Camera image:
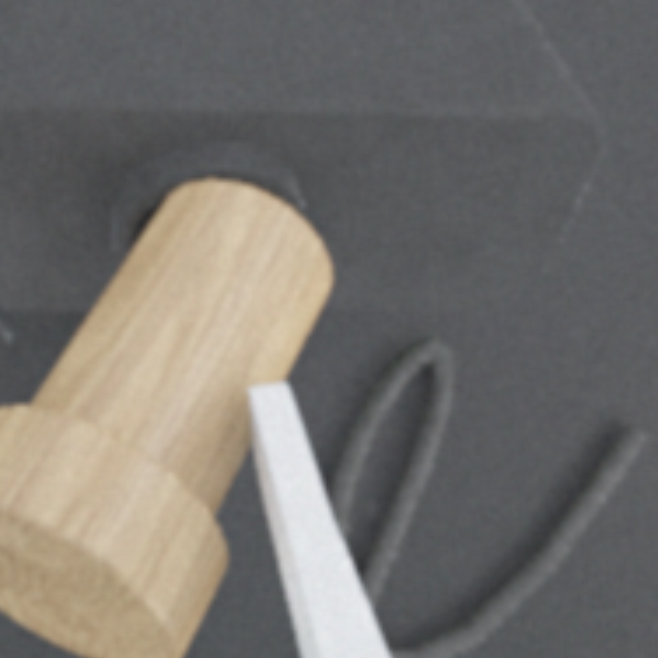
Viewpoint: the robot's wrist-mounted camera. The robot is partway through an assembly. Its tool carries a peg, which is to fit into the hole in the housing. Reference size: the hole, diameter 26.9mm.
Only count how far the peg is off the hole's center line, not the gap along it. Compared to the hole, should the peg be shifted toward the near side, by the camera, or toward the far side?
Toward the far side, 8.9 mm.
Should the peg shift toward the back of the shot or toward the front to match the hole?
Toward the back
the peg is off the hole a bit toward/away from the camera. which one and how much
toward, 8.9 mm
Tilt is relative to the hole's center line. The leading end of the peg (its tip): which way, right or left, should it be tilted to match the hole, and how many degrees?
Left, 34°
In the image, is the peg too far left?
No
